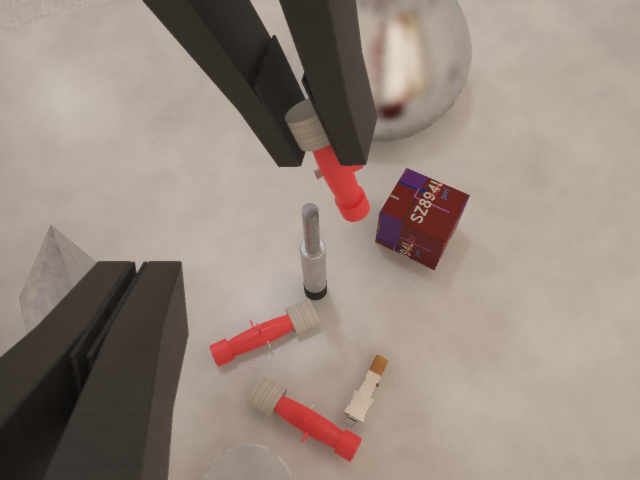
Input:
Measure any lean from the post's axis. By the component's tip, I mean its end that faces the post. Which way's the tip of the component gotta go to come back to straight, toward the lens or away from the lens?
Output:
Away
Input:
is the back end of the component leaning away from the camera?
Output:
yes
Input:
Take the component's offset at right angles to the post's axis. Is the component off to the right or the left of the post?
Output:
It's off to the right.
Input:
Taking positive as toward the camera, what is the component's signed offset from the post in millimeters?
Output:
+3.6 mm
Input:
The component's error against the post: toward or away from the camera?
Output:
Toward
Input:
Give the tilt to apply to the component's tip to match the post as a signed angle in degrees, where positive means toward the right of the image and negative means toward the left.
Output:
-17°
